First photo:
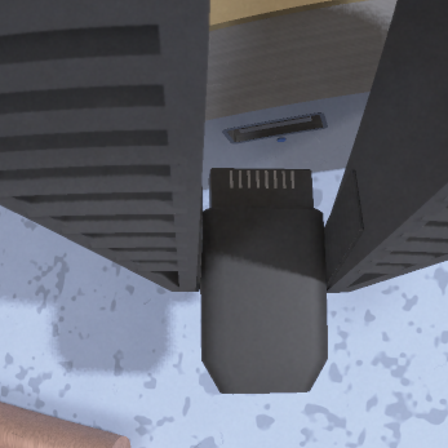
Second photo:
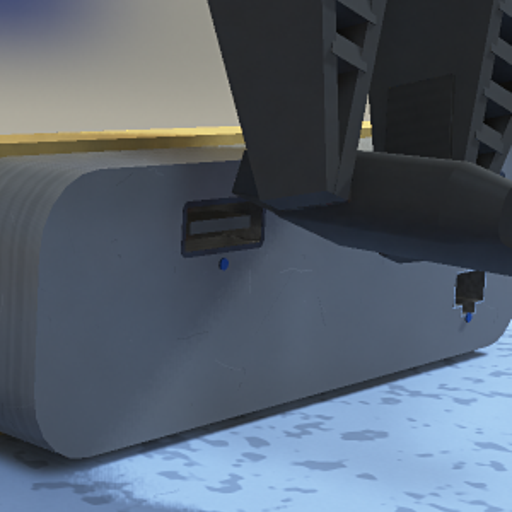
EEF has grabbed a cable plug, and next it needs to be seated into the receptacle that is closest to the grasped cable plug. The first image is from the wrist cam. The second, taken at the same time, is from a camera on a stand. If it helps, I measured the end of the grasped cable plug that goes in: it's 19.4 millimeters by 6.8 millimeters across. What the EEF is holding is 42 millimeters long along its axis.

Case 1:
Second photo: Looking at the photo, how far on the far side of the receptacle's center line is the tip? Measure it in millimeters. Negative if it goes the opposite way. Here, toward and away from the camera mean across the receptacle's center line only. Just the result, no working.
-4.4
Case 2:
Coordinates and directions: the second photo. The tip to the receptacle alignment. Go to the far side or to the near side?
far side
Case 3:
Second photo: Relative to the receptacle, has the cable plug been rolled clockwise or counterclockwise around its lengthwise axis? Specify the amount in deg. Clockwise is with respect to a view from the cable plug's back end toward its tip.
clockwise, 20°
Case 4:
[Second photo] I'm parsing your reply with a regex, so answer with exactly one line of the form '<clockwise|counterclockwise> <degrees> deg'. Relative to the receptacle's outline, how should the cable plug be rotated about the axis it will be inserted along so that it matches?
counterclockwise 20 deg
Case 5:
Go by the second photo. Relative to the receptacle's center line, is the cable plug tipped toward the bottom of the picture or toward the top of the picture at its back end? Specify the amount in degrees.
down, 1°
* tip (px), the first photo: (259, 173)
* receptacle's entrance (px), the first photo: (275, 128)
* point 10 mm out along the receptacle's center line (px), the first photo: (281, 172)
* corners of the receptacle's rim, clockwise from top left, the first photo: (226, 130), (319, 114), (323, 127), (235, 142)
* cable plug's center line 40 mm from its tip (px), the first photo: (264, 382)
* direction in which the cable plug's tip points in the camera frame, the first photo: [-0.01, -1.00, 0.04]
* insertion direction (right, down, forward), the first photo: [-0.08, -0.99, 0.07]
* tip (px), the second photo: (275, 189)
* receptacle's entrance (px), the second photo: (224, 225)
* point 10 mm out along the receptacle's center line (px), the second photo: (276, 233)
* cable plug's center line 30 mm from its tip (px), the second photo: (451, 215)
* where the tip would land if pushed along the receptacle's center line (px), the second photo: (214, 182)
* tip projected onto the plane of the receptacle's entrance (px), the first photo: (252, 118)
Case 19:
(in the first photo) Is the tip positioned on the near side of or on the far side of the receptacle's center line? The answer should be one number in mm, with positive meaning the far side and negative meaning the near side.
-6.7
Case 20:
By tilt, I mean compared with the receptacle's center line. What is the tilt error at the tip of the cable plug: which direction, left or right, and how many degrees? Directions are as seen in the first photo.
Right, 4°
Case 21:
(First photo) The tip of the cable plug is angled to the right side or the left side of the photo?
It is angled to the right side.
